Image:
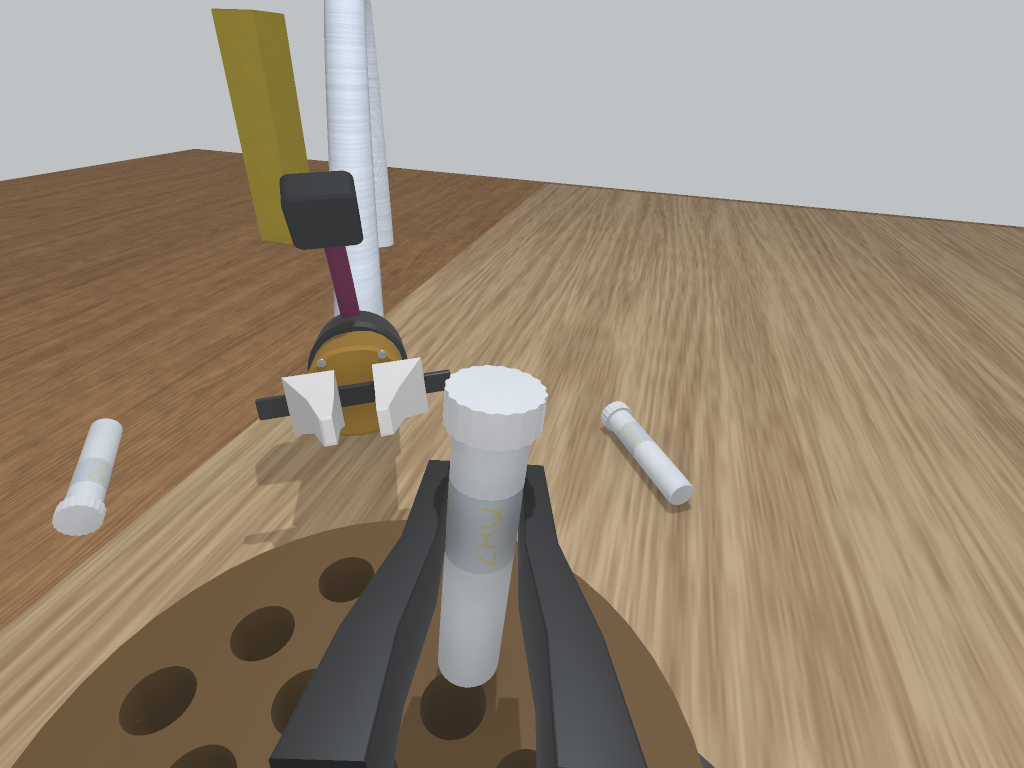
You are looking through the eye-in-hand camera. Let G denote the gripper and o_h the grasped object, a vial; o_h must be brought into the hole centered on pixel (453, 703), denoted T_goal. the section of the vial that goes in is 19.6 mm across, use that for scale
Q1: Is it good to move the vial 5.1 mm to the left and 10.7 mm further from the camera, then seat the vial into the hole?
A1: No. That move goes the wrong way. Tilt the vial's back end 5° to the left and 4° nearer to the camera, pivoting on its leading end. Move the vial 5.1 mm to the left and 10.7 mm nearer to the camera. Then push it straight in.
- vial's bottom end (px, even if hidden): (468, 659)
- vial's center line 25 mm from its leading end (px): (473, 607)
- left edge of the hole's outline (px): (419, 707)
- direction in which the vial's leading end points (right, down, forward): [-0.11, 0.88, 0.46]
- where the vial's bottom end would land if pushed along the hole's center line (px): (468, 668)
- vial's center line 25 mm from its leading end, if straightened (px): (467, 612)
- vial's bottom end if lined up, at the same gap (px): (452, 695)
